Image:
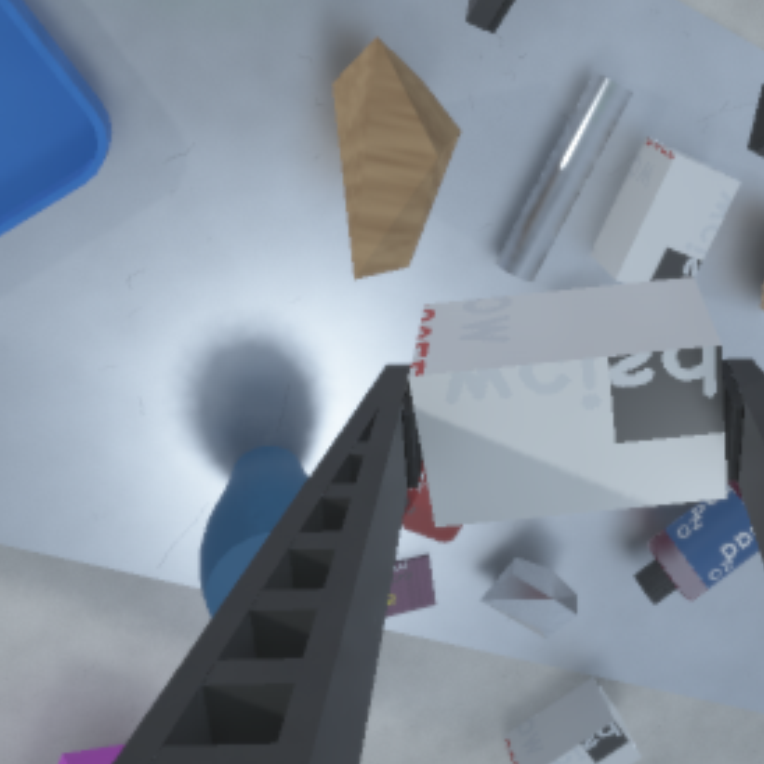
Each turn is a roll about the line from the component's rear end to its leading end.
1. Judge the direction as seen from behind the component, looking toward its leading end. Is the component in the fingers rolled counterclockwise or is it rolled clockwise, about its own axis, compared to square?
counterclockwise
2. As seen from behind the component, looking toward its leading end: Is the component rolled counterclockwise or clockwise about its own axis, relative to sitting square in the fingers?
counterclockwise
